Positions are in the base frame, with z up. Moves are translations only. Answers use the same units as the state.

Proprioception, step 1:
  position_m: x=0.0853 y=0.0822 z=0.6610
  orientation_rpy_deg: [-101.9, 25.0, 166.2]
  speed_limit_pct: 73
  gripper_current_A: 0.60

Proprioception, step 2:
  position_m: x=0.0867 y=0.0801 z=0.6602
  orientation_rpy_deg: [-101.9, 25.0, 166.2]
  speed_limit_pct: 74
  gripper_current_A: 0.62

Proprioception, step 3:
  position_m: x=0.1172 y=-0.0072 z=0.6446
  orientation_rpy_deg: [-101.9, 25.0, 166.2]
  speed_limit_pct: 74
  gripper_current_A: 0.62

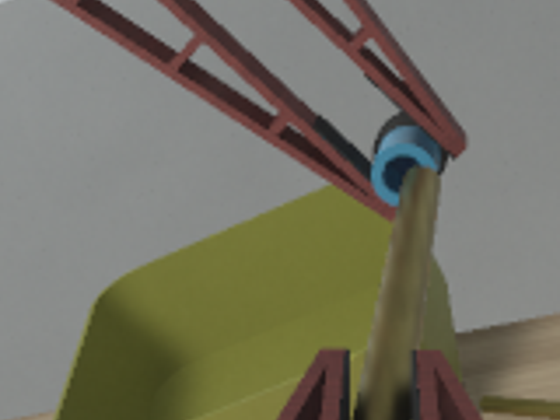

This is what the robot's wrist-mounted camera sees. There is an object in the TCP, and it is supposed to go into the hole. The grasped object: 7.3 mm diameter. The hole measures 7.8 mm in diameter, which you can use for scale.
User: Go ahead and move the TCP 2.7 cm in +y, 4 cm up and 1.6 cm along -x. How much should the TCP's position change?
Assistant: x=-0.0160 y=0.0270 z=0.0400

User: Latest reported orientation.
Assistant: [-101.9, 25.0, 166.2]
